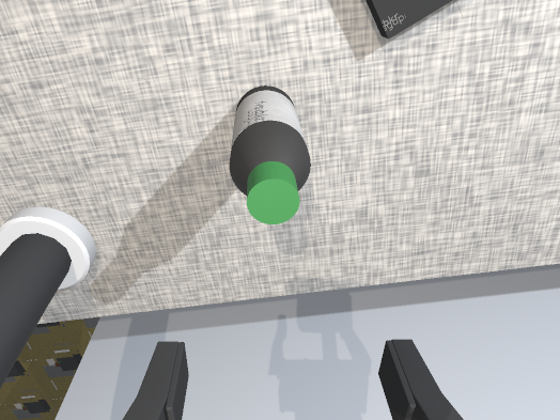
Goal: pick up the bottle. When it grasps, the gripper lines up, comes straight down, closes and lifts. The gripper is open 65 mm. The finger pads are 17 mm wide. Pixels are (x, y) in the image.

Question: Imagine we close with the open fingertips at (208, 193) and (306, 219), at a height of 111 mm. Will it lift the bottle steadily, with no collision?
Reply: No.
